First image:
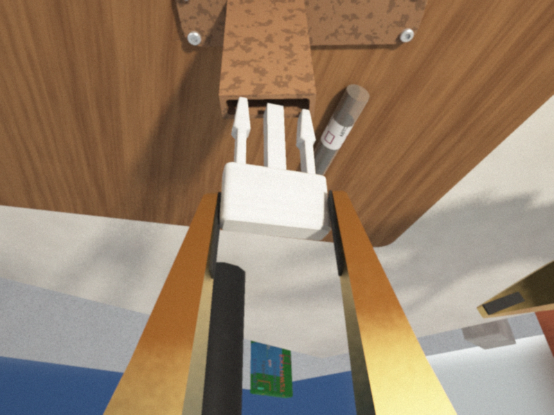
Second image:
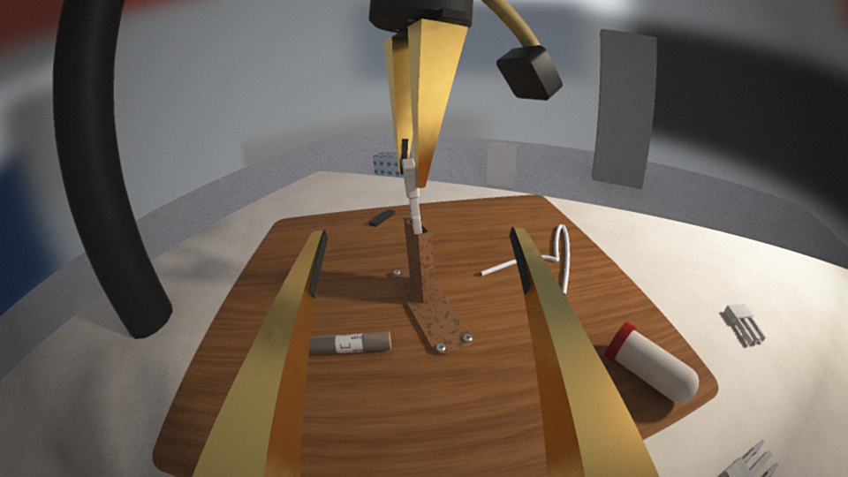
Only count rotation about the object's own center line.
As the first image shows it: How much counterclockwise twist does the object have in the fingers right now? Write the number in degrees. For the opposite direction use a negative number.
-16

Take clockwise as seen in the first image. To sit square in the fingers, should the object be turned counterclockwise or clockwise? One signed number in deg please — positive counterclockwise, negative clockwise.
16

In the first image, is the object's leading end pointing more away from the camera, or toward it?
away

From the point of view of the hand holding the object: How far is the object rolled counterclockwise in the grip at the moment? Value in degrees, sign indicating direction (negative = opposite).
-16
